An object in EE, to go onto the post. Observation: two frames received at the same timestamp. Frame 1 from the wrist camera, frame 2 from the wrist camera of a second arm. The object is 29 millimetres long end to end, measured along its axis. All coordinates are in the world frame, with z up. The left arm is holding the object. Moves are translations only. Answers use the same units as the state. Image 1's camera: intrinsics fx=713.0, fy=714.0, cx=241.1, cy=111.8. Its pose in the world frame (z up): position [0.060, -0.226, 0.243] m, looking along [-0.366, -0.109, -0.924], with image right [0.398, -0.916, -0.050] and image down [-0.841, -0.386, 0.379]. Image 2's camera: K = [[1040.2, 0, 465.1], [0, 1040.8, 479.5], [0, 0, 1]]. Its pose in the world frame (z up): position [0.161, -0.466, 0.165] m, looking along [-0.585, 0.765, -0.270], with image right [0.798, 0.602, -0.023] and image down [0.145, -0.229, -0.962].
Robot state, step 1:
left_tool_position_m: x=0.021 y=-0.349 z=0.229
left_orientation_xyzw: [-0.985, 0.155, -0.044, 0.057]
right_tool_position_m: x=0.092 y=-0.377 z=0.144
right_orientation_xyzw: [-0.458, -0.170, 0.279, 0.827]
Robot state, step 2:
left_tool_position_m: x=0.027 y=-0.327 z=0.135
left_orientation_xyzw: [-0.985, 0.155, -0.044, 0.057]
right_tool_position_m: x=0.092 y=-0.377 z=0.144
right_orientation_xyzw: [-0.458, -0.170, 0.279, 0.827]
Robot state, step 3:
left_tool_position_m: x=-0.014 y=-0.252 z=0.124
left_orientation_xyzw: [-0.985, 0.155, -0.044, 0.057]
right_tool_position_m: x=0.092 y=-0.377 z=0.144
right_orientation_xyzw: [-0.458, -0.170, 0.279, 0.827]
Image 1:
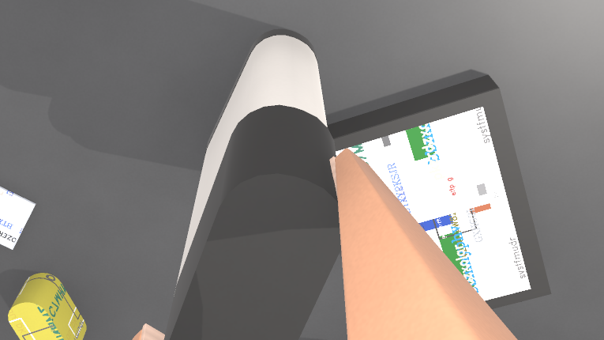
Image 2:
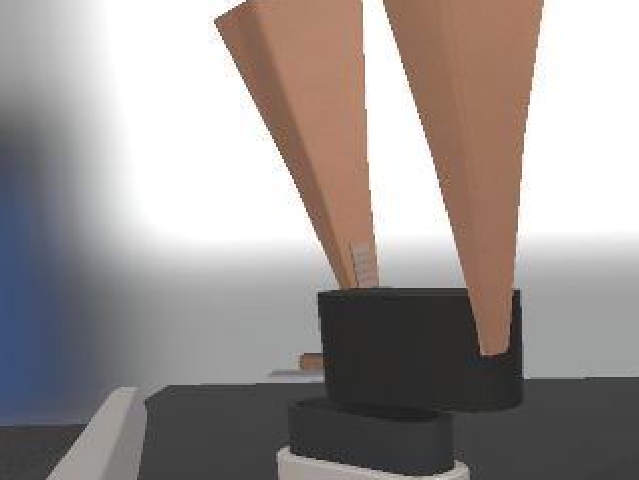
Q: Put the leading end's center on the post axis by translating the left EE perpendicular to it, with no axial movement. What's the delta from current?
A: x=-0.015 y=-0.006 z=0.000
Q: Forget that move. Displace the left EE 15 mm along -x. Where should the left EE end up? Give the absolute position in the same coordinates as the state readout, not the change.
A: x=-0.029 y=-0.252 z=0.124
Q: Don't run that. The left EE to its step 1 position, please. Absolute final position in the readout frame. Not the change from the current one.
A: x=0.021 y=-0.349 z=0.229
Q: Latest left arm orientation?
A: [-0.985, 0.155, -0.044, 0.057]
